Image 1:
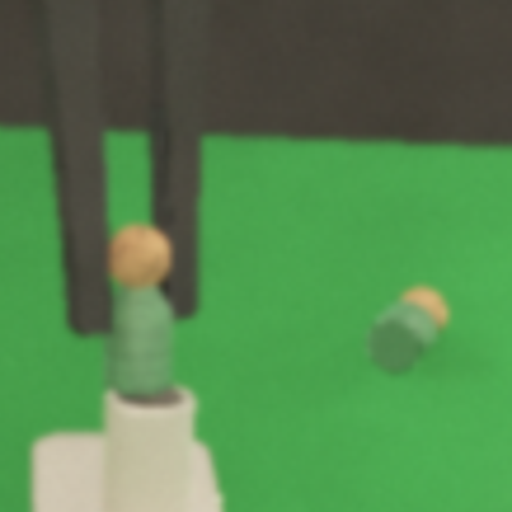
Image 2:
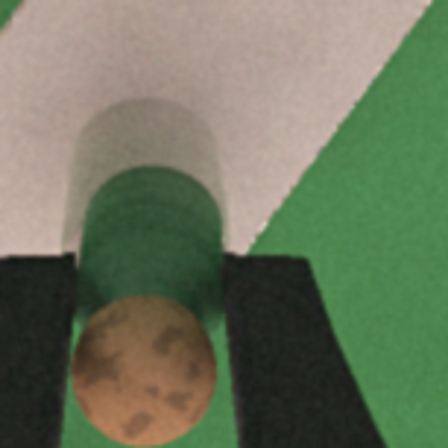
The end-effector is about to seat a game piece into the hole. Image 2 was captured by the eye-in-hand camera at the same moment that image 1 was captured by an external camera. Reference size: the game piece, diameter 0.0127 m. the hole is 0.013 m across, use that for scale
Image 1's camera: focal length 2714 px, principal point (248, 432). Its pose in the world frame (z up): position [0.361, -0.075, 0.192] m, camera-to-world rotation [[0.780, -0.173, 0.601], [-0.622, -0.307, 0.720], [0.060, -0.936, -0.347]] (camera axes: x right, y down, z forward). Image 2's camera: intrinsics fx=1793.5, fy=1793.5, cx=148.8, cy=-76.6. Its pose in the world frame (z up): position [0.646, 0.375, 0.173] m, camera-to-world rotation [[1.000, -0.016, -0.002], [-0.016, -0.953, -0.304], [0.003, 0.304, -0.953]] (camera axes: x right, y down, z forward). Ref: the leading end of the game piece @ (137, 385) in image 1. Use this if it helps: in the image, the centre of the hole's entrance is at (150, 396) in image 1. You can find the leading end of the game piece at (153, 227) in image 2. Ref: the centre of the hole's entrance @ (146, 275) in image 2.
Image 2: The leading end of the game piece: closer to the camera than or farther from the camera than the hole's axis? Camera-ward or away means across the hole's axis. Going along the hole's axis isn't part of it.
closer
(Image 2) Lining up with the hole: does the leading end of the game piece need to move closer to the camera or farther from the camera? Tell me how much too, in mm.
farther, 5 mm
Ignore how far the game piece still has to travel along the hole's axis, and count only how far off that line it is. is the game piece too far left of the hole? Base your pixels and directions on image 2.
no
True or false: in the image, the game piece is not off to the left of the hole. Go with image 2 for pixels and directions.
True
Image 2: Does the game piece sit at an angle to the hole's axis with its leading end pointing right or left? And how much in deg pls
right, 2 degrees
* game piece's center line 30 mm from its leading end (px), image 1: (138, 228)
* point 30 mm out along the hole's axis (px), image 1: (158, 238)
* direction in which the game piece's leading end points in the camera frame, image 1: [-0.02, 0.93, 0.36]
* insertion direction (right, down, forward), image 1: [-0.06, 0.94, 0.35]
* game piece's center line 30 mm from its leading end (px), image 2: (141, 408)
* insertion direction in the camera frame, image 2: [0.00, -0.30, 0.95]
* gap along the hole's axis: 0 mm
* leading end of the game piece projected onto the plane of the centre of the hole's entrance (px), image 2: (153, 225)
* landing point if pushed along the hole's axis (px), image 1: (136, 387)
